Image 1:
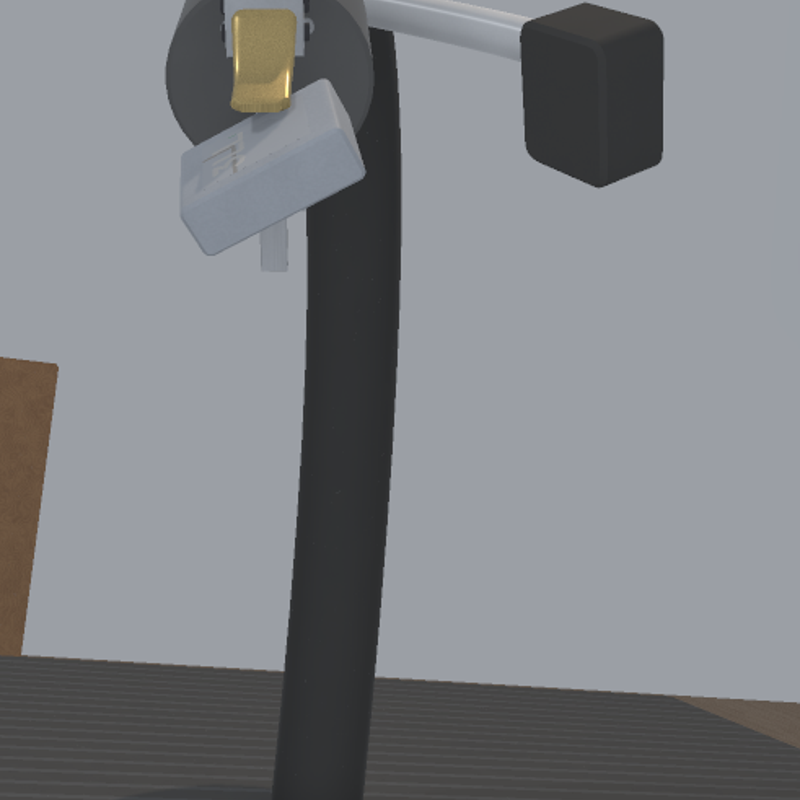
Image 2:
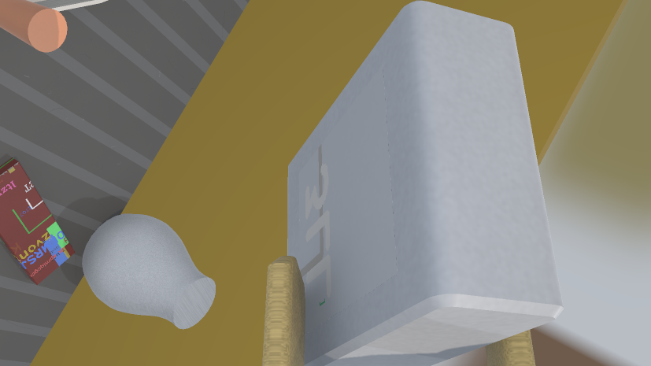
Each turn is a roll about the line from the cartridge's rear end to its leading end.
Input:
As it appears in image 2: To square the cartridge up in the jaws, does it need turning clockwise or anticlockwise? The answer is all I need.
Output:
Anticlockwise

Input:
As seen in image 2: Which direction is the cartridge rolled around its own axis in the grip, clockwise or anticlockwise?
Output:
Clockwise

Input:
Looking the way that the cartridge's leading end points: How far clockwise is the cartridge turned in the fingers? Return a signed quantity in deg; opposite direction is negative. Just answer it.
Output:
27

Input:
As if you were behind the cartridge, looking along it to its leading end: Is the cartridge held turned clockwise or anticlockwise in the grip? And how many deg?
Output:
27 deg clockwise
